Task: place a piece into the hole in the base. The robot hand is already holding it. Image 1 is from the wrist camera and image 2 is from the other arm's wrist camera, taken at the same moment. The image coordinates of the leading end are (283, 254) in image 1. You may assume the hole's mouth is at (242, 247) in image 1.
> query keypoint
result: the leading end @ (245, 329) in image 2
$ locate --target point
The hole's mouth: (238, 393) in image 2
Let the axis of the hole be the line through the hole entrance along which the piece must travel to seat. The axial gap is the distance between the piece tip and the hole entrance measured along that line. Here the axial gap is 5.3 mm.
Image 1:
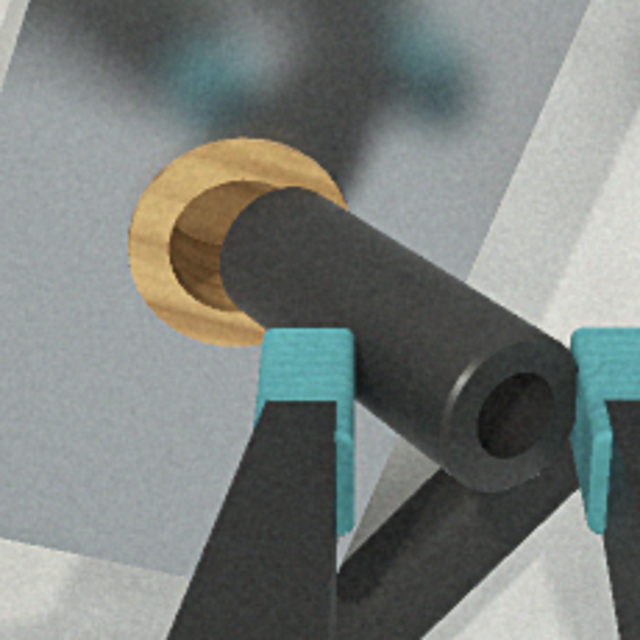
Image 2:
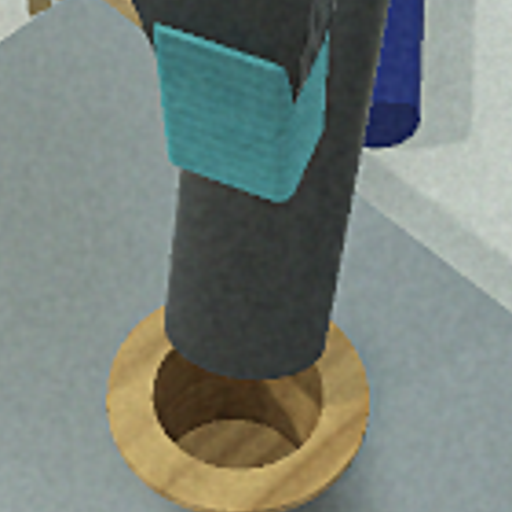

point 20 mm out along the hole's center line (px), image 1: (260, 322)
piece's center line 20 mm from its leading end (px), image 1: (367, 312)
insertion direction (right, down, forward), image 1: [-0.19, -0.45, 0.87]
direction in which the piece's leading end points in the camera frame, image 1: [-0.53, -0.35, 0.77]
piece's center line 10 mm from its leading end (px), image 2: (257, 249)
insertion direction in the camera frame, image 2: [-0.02, 0.53, 0.85]
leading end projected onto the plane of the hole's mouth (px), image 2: (243, 357)
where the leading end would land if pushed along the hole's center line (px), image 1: (278, 236)
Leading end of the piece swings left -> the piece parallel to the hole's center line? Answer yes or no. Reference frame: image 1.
no
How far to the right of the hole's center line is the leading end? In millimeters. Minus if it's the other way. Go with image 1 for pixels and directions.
4.6
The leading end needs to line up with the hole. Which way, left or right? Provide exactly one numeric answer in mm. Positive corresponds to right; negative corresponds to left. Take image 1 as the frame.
-4.6
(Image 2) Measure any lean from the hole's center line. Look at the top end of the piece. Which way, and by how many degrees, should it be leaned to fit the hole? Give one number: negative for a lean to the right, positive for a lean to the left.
+5°
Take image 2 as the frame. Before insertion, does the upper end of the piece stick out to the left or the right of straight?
right
